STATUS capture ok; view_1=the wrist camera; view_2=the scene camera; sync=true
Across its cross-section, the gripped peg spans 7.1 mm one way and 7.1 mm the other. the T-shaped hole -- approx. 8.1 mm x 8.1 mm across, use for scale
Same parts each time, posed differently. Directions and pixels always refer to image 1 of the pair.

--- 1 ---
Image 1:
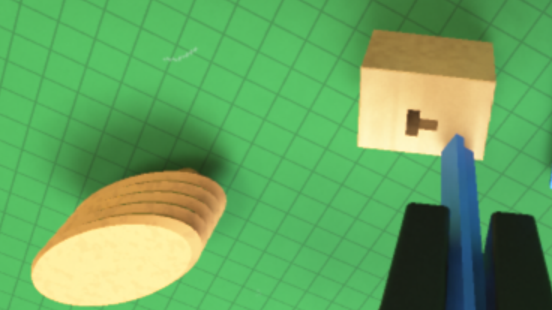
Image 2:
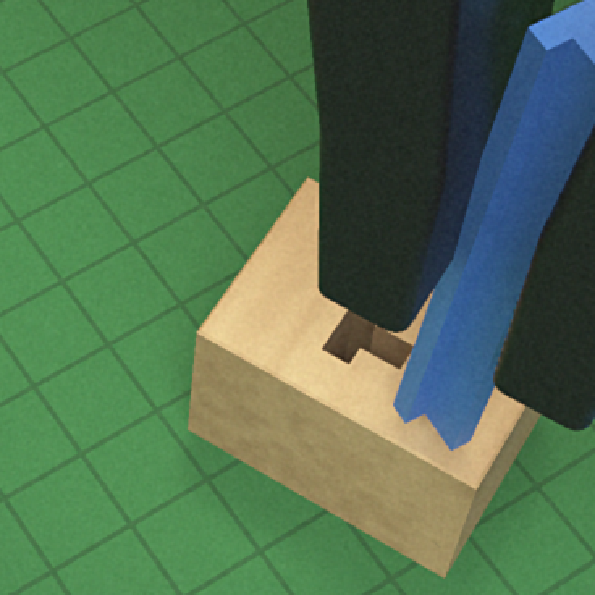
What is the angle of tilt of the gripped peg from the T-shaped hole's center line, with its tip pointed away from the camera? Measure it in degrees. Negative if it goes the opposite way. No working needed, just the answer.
-1.8

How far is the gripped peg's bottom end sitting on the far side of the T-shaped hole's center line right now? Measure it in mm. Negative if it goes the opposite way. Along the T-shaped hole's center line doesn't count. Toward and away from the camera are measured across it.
5.7

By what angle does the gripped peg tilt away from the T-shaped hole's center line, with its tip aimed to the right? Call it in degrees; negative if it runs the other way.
-2.7
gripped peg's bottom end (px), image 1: [459, 148]
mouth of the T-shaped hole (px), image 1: [421, 124]

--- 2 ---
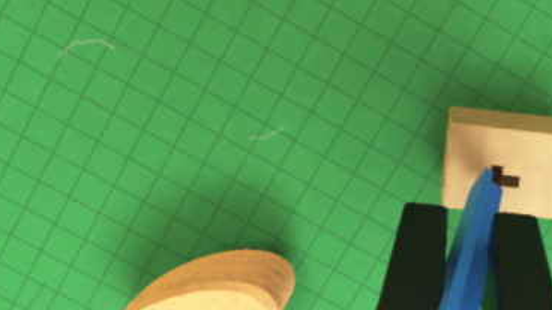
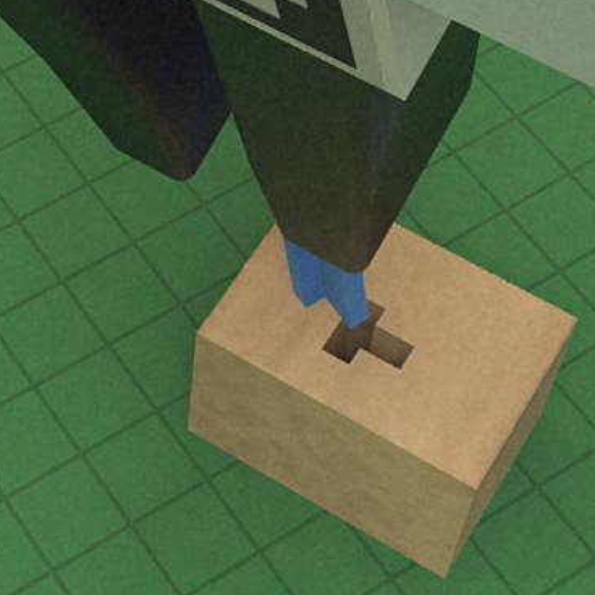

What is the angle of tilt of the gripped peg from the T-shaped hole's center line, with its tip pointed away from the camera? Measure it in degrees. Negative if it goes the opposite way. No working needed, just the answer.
-0.5

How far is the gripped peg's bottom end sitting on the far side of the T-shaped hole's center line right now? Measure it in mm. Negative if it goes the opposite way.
-1.6

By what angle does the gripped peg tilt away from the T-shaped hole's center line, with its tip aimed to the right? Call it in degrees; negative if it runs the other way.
10.9
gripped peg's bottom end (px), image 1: [489, 184]
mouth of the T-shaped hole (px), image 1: [504, 180]
